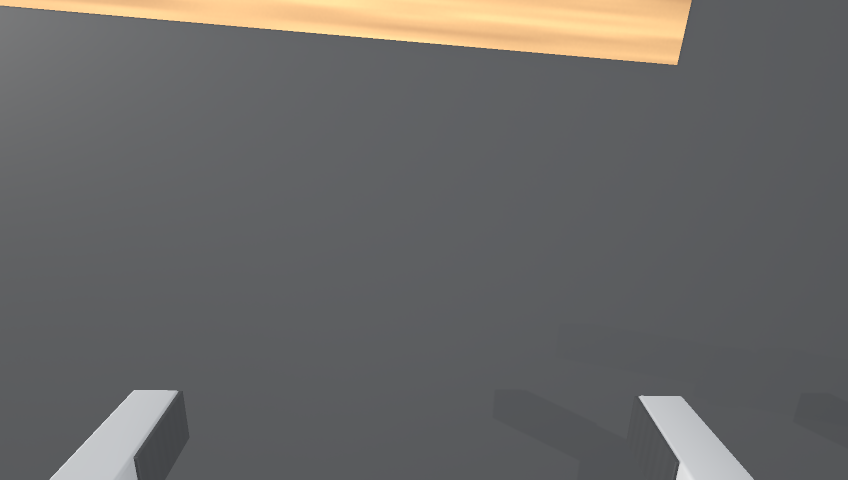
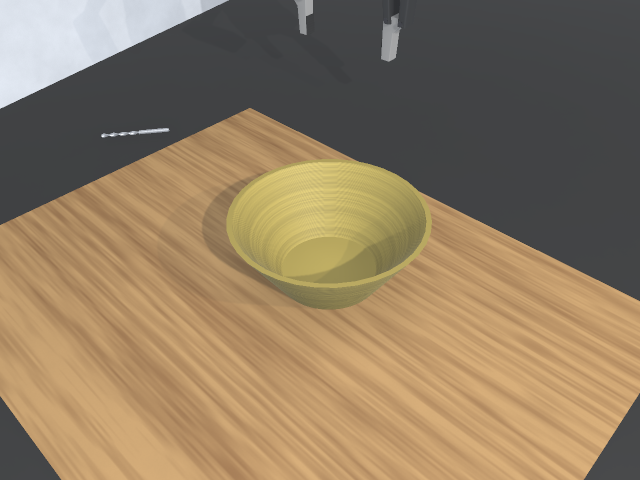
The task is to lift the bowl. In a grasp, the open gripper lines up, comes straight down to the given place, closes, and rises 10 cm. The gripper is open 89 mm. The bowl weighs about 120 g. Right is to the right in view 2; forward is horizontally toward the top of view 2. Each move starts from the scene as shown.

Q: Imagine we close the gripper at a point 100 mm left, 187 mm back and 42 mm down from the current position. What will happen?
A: A finger hits the bowl on the way in.

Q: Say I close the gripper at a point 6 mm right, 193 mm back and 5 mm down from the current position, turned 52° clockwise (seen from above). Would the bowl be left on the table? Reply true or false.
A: true
